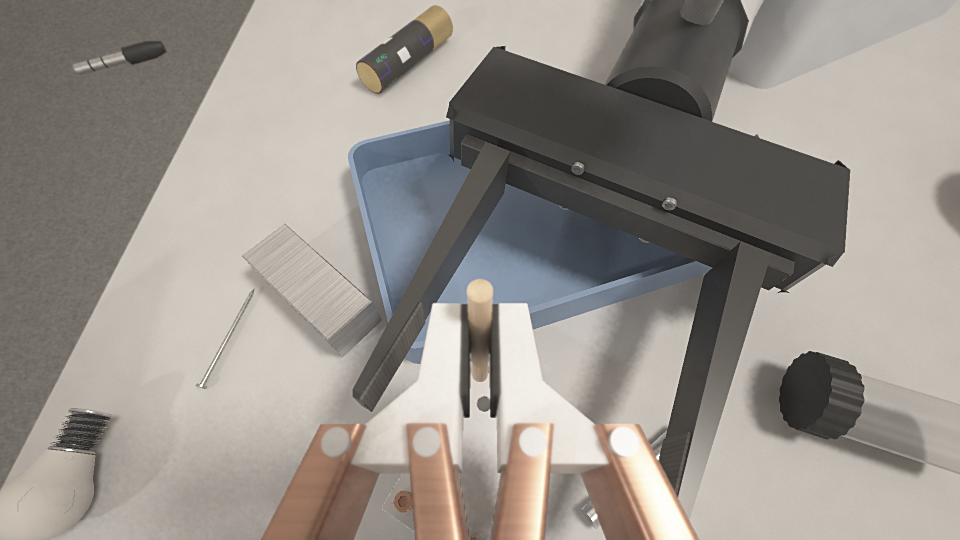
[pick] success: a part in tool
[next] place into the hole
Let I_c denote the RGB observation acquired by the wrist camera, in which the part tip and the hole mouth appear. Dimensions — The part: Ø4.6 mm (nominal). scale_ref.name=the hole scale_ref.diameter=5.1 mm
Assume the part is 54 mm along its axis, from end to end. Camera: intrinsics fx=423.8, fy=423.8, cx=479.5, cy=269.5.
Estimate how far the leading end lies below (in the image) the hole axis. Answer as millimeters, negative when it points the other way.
-1

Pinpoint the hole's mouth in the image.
(484, 403)

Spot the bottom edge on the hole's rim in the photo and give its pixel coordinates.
(484, 411)

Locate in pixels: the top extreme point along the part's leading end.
(480, 366)

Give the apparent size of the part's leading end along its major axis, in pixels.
16 px

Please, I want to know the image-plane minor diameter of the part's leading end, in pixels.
16 px

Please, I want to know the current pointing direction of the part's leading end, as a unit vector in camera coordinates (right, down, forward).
[0.00, 0.49, 0.87]

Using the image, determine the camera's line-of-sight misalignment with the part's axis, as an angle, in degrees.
15°

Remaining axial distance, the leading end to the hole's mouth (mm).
Can't tell exactly when looking along the axis: about 31 to 48 mm. A side view would help.

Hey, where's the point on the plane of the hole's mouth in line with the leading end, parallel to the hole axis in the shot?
(480, 400)

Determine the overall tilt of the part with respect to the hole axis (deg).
0°
